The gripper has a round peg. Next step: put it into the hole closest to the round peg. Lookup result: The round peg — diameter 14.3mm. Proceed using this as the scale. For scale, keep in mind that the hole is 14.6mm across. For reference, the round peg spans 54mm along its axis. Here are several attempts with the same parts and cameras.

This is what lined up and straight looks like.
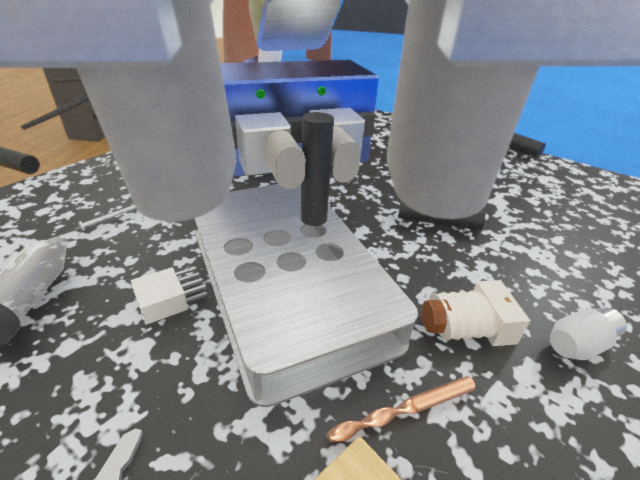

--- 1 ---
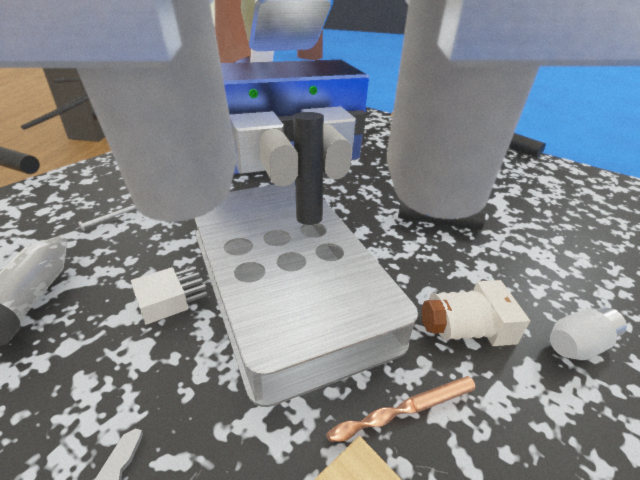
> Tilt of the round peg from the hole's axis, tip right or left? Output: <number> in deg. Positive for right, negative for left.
2

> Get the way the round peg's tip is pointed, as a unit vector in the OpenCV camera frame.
[-0.01, 0.85, 0.53]

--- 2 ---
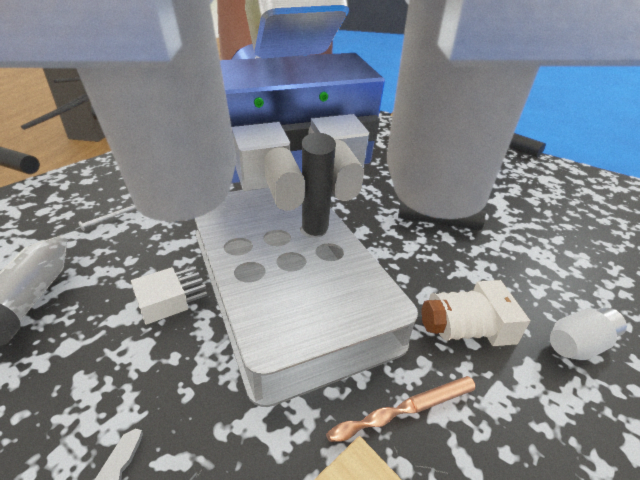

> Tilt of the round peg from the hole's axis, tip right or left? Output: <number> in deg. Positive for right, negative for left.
0

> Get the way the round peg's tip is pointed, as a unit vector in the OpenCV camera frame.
[-0.04, 0.60, 0.80]
